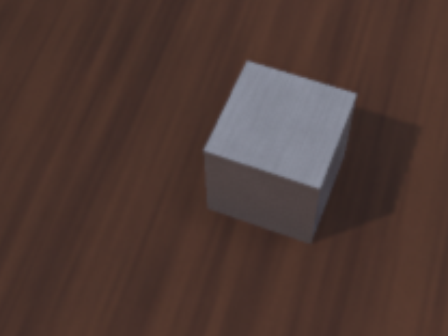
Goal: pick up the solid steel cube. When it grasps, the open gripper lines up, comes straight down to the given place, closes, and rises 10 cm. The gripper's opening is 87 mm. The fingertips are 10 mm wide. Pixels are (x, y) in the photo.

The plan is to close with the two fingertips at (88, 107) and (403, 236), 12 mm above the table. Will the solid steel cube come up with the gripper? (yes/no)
yes
